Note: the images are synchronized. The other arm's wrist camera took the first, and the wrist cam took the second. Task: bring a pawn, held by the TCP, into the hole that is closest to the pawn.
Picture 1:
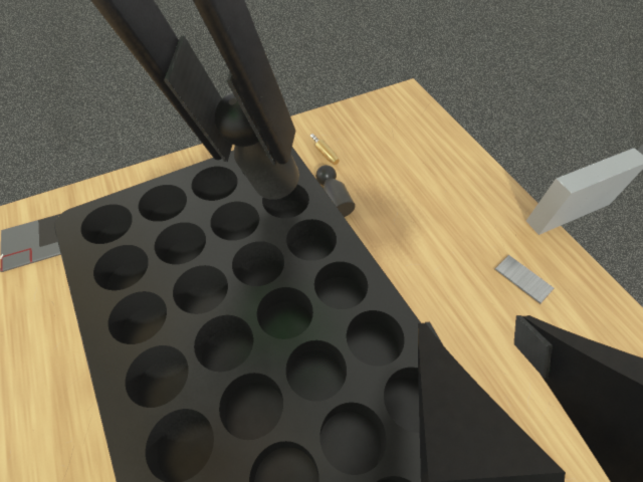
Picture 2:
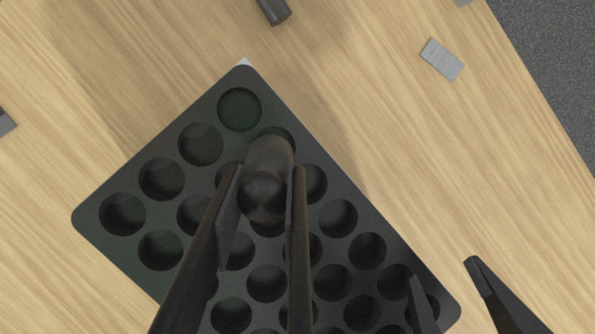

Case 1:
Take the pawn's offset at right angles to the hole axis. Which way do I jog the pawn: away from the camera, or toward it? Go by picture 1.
away
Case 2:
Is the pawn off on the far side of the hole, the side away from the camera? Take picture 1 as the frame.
No
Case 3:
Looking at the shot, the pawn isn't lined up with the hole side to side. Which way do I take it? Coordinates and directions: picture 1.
Right
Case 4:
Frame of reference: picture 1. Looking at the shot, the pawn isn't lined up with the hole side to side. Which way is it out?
Left
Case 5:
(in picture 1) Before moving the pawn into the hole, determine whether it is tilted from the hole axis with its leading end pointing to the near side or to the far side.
far side
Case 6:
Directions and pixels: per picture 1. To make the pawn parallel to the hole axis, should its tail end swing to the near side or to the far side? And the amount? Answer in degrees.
12° to the far side
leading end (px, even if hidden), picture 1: (276, 178)
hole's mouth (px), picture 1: (285, 199)
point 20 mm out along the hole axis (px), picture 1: (283, 168)
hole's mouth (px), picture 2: (274, 148)
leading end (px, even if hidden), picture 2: (271, 155)
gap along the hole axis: 15.7 mm
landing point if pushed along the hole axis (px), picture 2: (268, 152)
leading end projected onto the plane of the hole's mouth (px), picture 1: (278, 202)
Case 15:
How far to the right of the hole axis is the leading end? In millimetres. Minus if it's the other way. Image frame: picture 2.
-2.6
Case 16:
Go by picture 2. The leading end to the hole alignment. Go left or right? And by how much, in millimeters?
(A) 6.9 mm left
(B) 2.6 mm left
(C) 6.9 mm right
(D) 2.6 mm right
D
